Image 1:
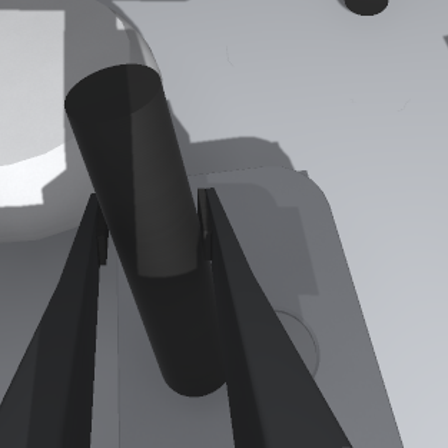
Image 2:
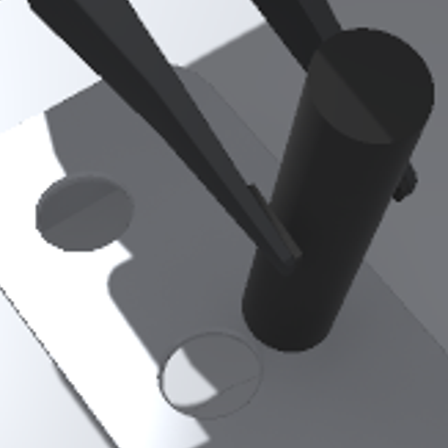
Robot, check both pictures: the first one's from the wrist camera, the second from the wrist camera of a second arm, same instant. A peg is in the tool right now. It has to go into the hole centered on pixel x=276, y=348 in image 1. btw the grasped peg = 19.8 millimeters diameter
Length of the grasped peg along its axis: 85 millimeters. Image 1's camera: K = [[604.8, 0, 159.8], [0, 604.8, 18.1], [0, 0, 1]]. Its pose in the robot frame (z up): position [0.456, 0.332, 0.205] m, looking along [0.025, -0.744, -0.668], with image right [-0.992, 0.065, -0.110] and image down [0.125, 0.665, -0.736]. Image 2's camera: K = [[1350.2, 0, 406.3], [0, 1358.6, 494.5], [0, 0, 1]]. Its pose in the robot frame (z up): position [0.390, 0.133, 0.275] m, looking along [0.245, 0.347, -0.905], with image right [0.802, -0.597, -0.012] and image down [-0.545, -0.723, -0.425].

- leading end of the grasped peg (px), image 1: [197, 358]
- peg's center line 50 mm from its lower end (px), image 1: [152, 218]
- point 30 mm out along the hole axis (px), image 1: [279, 300]
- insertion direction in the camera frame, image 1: [0.11, 0.74, 0.67]
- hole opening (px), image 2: [210, 372]
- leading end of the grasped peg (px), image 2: [288, 308]
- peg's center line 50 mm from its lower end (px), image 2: [331, 195]
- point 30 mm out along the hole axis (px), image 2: [187, 291]
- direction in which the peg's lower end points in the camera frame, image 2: [-0.23, 0.27, 0.93]
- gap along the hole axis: 3 mm
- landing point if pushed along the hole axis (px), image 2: [289, 316]
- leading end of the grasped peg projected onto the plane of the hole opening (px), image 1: [198, 362]
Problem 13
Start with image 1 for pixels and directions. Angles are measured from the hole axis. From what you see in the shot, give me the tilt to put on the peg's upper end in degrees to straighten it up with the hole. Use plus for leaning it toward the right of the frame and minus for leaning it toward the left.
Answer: 7°
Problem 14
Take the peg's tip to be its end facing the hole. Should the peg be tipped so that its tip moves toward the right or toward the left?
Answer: Its tip should move toward the left.
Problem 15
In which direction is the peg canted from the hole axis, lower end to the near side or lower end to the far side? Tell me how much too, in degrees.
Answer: near side, 15 degrees
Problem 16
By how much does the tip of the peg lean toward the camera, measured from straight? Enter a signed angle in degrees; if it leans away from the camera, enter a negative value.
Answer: 15°
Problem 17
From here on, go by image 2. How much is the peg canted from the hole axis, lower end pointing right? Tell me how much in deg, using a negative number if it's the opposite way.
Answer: -12
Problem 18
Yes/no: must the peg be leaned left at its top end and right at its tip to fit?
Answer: yes
